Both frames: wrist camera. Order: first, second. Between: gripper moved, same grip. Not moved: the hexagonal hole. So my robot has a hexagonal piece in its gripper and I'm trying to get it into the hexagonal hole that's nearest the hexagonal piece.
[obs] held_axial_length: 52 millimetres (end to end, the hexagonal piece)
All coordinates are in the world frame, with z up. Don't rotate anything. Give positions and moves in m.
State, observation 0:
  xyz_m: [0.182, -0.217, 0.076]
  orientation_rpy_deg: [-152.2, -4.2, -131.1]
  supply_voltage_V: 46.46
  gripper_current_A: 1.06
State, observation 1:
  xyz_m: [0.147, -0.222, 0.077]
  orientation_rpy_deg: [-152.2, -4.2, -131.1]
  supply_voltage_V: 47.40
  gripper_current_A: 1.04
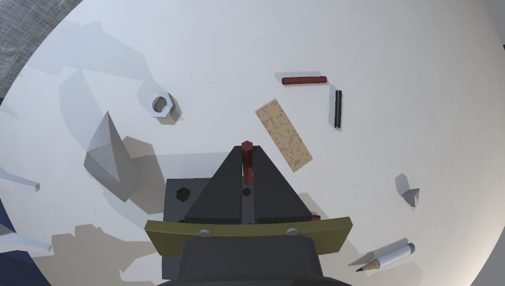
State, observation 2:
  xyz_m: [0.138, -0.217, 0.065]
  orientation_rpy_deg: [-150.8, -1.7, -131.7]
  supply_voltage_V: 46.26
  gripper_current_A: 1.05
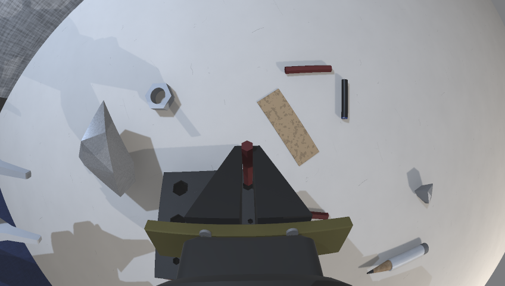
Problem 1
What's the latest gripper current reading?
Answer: 1.05 A
